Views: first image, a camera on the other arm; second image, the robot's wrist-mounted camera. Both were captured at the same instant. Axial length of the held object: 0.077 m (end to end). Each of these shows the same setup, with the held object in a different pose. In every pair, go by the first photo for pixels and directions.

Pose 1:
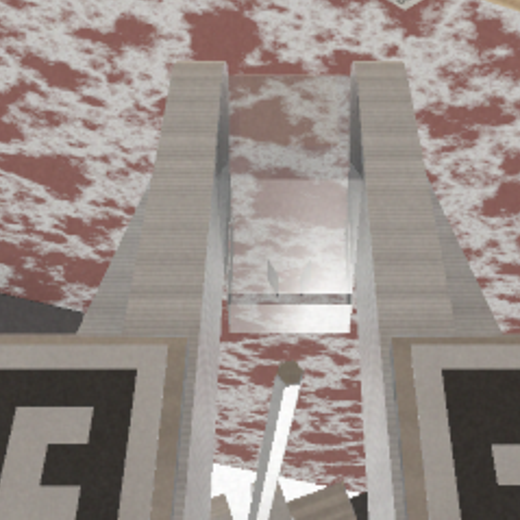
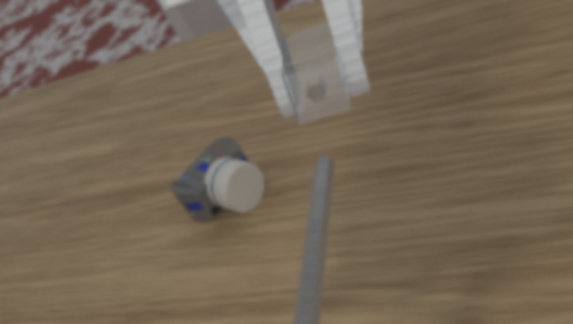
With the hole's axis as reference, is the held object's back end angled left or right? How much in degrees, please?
Left, 5.5 degrees

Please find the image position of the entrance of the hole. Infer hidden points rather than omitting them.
[289, 281]

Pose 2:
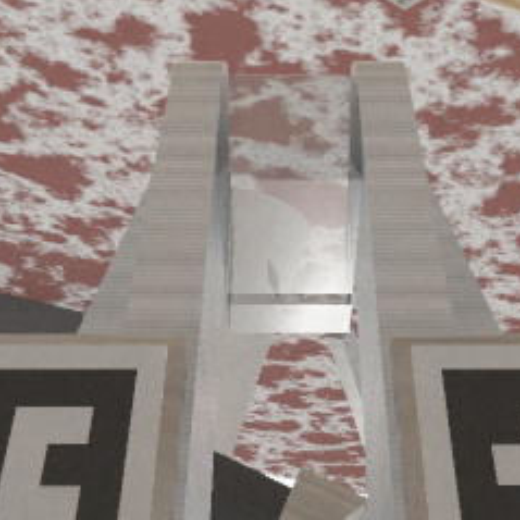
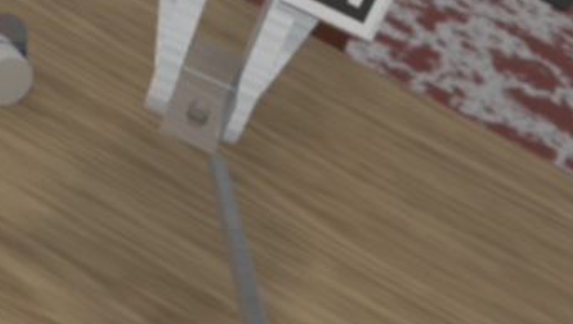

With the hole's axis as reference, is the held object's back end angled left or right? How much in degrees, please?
Right, 11.5 degrees

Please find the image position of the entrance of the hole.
[289, 281]

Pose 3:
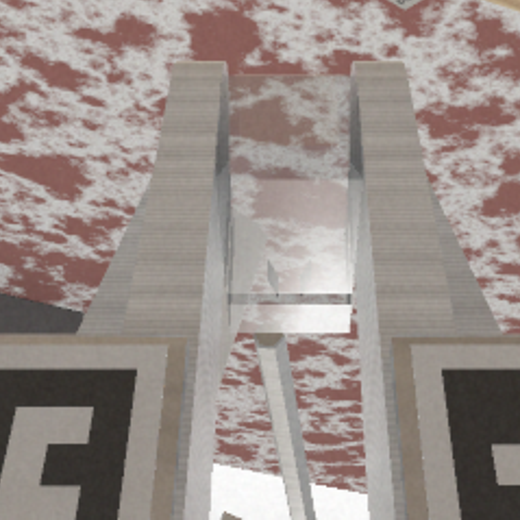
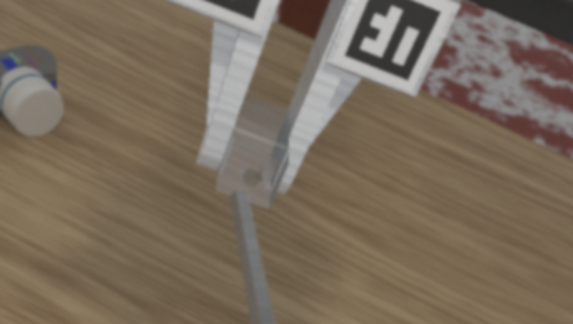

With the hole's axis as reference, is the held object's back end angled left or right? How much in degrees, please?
Right, 5.5 degrees

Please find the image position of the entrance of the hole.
[289, 281]

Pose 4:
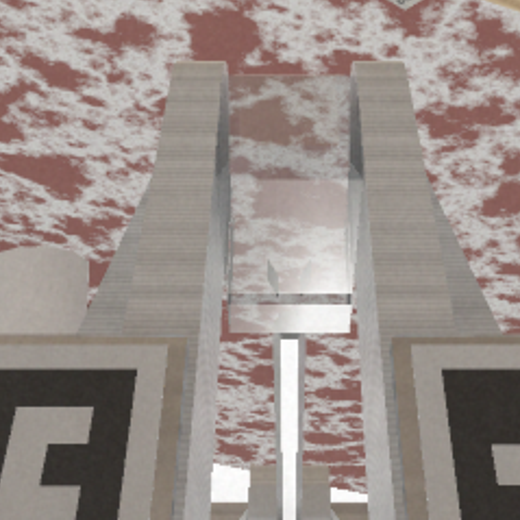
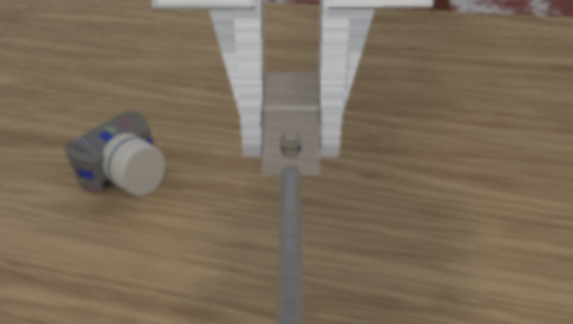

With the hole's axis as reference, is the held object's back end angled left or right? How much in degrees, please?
0.0 degrees

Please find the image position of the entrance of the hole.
[289, 281]
